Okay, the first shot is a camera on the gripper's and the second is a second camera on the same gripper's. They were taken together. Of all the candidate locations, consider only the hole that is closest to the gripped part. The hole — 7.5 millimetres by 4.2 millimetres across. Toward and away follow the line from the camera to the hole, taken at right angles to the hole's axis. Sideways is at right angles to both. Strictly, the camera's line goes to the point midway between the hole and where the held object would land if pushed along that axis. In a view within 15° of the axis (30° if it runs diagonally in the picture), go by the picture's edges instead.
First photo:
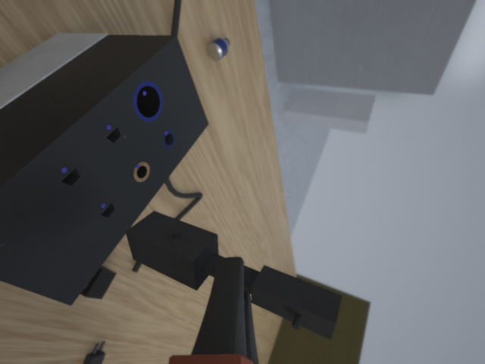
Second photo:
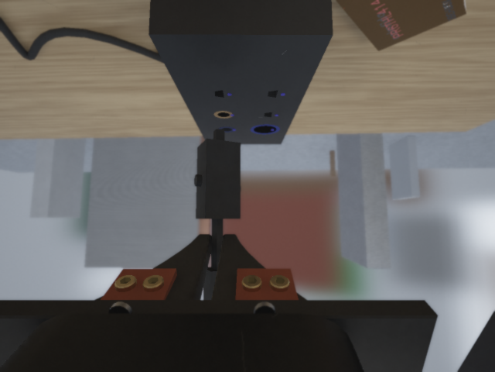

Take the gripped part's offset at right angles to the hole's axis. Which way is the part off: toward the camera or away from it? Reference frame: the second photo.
Toward the camera, 3.7 mm.
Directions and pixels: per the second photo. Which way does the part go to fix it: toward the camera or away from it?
Away from the camera, 3.7 mm.
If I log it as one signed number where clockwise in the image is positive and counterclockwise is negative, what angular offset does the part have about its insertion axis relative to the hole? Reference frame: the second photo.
24°
